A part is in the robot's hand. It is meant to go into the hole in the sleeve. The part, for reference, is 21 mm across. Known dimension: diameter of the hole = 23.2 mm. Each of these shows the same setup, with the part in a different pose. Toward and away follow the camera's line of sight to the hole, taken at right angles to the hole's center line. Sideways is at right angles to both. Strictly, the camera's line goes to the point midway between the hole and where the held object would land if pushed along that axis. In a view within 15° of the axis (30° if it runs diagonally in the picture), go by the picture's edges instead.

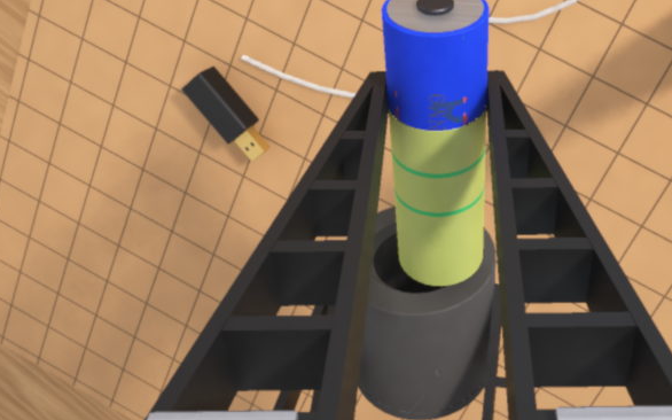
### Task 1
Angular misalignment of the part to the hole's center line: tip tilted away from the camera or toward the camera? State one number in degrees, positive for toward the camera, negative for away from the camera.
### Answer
-3
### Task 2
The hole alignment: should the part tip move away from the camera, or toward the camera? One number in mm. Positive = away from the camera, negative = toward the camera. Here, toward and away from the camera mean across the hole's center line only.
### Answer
4.7
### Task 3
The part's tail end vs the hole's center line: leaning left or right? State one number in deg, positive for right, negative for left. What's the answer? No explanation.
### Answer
0
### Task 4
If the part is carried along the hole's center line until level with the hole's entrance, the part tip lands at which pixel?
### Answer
(441, 265)

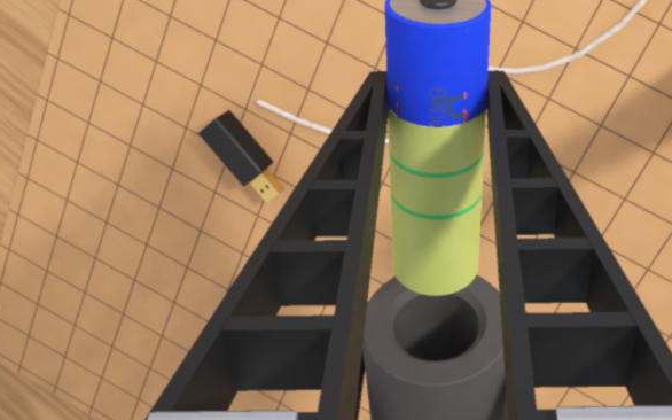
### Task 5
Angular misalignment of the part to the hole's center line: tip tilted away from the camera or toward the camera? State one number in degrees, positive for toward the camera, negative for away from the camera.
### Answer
2
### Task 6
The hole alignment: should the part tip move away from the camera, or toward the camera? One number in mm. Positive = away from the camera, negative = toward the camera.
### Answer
4.1
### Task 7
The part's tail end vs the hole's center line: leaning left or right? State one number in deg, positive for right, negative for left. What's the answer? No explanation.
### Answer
2
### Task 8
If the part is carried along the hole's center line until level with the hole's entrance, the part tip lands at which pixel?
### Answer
(437, 332)

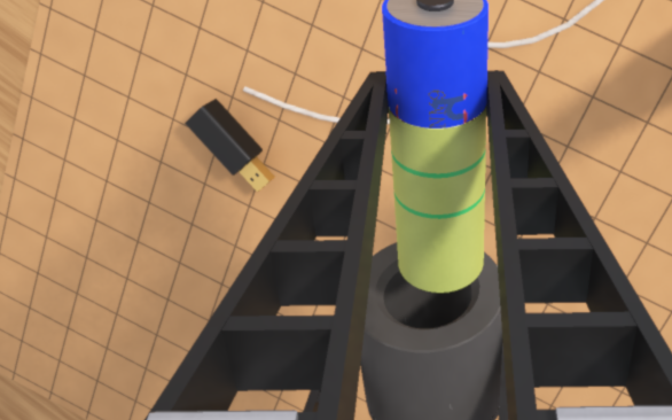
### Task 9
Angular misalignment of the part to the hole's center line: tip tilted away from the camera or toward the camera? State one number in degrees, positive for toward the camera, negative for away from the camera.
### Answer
-1
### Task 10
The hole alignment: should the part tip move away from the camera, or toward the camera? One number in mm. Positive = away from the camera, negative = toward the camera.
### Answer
3.9
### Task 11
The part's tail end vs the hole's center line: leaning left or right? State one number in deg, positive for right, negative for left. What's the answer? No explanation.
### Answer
2
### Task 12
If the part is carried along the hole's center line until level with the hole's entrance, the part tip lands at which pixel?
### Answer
(443, 298)

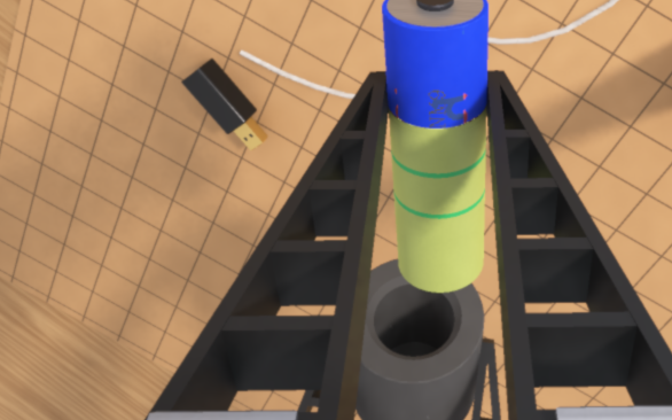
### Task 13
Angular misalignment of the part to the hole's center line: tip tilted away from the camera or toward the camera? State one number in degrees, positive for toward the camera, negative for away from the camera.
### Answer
10
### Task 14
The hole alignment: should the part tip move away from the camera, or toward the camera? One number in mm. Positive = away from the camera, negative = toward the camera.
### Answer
6.2
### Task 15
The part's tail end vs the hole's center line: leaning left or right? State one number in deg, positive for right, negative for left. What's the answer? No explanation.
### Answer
-3
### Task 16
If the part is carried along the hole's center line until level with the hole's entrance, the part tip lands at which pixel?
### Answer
(437, 335)

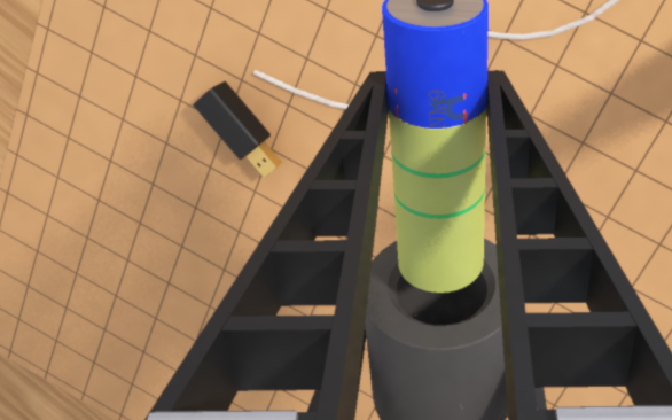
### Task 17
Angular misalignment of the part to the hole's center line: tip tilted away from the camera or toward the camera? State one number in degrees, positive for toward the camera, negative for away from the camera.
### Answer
0
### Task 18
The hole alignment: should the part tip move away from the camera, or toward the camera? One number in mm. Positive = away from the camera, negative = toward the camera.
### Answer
0.0
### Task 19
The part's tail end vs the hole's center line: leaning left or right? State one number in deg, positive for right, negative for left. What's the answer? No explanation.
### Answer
0
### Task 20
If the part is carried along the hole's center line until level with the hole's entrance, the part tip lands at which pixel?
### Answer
(441, 283)

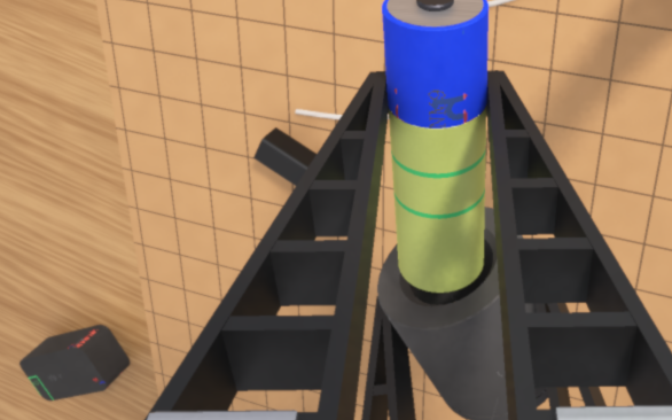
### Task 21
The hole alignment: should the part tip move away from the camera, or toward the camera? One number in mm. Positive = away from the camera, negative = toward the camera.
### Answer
4.5
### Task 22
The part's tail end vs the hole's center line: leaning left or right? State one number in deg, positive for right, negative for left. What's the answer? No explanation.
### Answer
20
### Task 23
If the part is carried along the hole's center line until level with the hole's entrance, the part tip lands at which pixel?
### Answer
(449, 275)

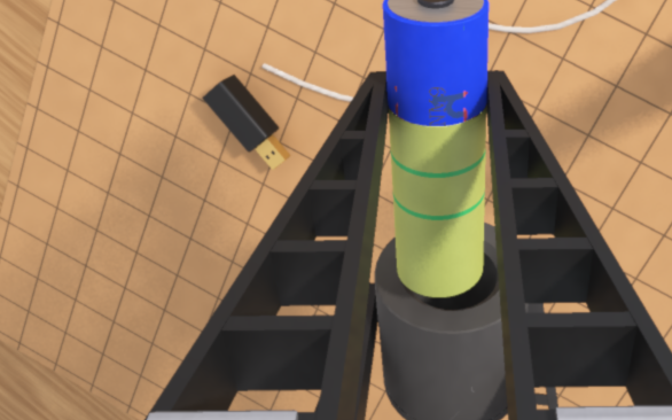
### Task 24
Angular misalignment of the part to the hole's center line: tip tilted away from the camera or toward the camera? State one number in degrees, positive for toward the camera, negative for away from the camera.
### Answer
2
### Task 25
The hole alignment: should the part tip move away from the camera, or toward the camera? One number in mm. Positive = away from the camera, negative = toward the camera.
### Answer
6.4
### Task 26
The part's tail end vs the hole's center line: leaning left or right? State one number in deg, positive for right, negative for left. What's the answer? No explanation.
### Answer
0
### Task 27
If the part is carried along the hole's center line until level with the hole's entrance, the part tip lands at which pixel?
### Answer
(440, 288)

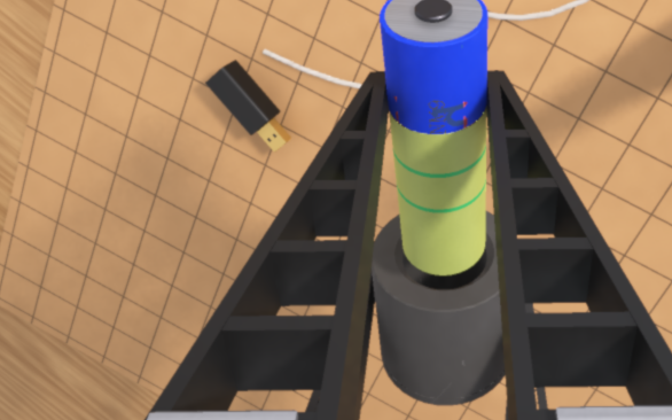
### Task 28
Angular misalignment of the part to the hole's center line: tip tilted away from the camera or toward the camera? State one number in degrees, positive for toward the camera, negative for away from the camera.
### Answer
-5
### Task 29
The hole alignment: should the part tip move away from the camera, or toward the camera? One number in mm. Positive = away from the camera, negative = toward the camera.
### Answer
8.3
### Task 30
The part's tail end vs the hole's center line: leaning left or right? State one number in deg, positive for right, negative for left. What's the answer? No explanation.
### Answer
-1
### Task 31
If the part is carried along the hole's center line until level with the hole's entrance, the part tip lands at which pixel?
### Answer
(444, 275)
